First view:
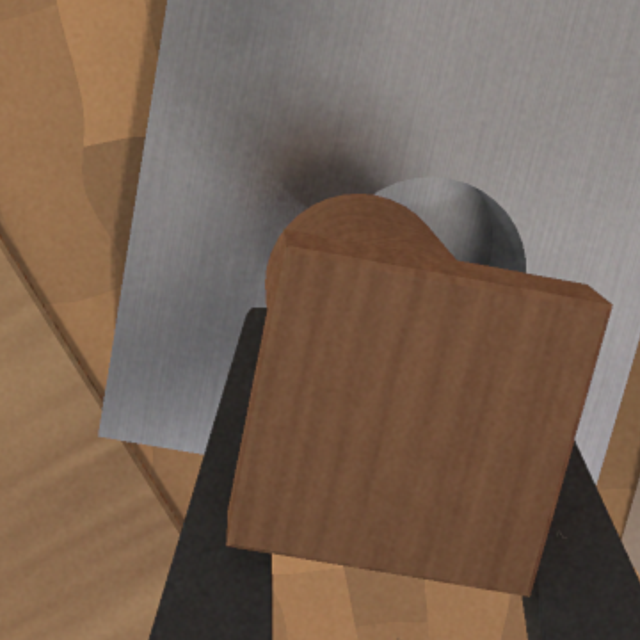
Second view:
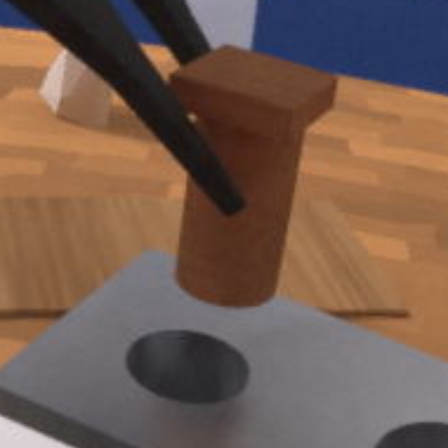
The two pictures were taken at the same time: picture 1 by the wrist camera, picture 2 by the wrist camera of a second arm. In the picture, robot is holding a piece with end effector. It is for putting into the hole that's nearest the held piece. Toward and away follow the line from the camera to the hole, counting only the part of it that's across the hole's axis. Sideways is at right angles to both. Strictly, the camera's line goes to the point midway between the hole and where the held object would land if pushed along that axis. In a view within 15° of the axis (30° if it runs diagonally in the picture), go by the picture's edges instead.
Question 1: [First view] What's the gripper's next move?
Shift the piece 7.8 mm right and 7.6 mm away from the camera. Then guide it straight in.
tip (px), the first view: (356, 283)
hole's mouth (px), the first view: (426, 276)
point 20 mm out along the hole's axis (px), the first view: (456, 319)
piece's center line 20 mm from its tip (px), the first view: (376, 335)
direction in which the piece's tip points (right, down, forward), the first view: [0.00, -0.26, 0.96]
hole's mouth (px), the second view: (188, 365)
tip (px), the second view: (225, 280)
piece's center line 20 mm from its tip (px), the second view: (239, 191)
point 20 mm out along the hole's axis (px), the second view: (201, 279)
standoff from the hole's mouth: 15.1 mm
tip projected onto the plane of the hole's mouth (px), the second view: (215, 342)
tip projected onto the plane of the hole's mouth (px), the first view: (344, 254)
